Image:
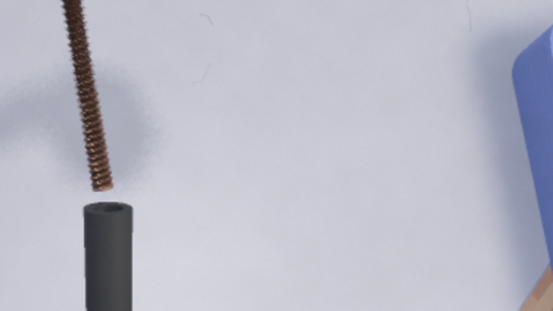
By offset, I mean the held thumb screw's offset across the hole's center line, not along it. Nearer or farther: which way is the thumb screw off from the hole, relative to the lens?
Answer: Farther
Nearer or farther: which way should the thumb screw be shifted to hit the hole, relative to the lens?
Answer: Nearer
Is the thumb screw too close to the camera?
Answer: No.
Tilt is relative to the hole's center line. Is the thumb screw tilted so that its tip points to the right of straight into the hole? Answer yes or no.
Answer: yes
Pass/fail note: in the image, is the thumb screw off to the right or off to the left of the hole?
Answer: Off to the left
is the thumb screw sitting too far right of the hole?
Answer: no
